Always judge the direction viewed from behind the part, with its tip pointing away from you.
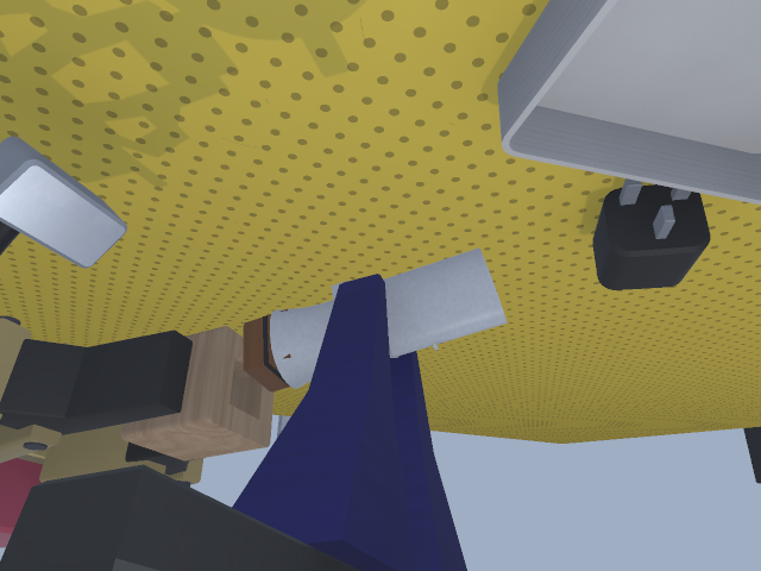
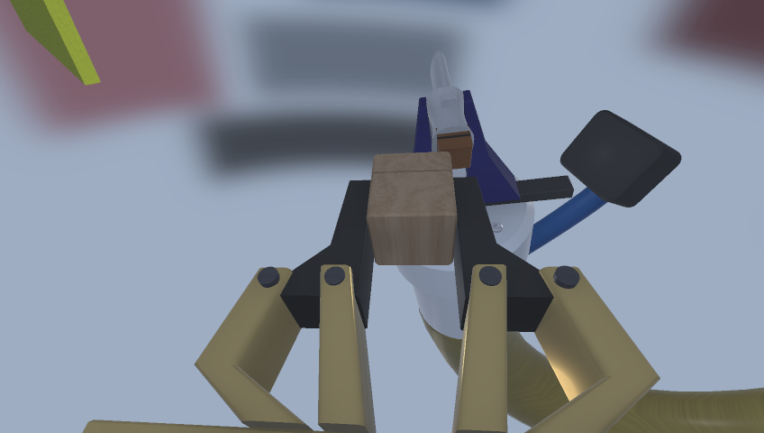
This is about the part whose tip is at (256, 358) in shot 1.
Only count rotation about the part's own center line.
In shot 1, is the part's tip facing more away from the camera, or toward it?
away
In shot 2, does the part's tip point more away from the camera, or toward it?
toward
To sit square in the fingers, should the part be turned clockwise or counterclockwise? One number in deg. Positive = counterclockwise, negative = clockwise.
-5
